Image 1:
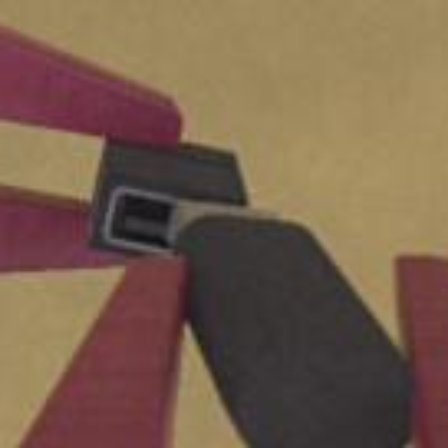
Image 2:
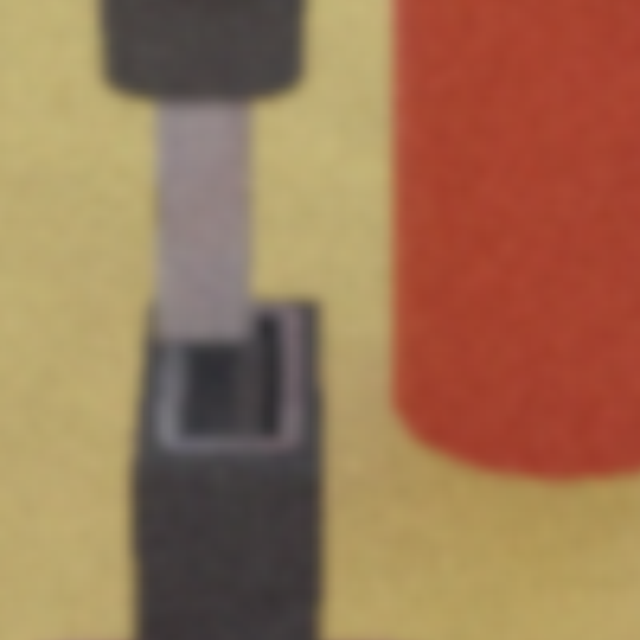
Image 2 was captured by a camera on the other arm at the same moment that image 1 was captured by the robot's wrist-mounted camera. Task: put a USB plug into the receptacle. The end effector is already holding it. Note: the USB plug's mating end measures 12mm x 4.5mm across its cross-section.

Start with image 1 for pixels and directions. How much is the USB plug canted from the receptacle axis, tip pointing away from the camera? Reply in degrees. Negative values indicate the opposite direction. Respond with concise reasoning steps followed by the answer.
Tip at (222, 224)
30 mm back along its center line: (285, 331)
If it were straight, that would be at (242, 323)
The difference has a component of 16.7 px away from the camera
At about 10.84 px/mm, that's 16.7 / 10.84 = 1.5 mm
Its back end leans asin(1.5 / 30) = 3° that way, so its tip points toward the camera
=> -3
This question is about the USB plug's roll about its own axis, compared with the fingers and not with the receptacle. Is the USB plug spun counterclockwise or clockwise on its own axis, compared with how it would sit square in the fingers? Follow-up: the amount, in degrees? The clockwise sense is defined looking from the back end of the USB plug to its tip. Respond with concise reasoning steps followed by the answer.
Across its tip, its midline runs from (169, 218) to (274, 230)
Square in the fingers, that would run from (168, 229) to (275, 220)
So it's rolled about 11° clockwise
=> Clockwise, 11 degrees
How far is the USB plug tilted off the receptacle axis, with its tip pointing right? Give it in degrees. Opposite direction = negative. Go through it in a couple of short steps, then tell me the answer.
Tip at (222, 224)
30 mm back along its center line: (285, 331)
If it were straight, that would be at (242, 323)
The difference has a component of 41.0 px right
At about 10.99 px/mm, that's 41.0 / 10.99 = 3.7 mm
Its back end leans asin(3.7 / 30) = 7° that way, so its tip points left
=> -7
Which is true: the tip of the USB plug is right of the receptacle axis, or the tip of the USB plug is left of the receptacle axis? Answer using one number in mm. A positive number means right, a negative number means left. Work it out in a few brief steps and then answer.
Tip at (222, 224), receptacle at (168, 225)
Gap along the axis ≈ 0.9 mm
Pushed straight in, it lands at (221, 222)
Its miss has a component of 53.1 px right
Scale that way ≈ 9.02 px/mm
Offset = 53.1 / 9.02 = 5.9 mm
=> 5.9
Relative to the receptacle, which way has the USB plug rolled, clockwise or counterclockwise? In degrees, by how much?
Counterclockwise, 3 degrees
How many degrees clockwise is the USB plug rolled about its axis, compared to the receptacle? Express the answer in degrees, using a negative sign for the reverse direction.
-3
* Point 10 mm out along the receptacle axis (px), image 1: (171, 254)
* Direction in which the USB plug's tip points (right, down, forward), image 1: [-0.22, -0.08, 0.97]
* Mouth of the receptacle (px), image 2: (231, 373)
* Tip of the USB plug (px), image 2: (200, 299)
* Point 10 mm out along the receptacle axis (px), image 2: (231, 182)
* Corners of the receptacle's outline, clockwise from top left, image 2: (180, 309), (287, 310), (286, 443), (170, 442)
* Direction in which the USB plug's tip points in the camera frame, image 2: [0.00, 0.98, 0.20]
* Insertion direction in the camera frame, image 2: [0.00, 0.94, 0.33]
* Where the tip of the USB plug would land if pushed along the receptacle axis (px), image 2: (200, 316)
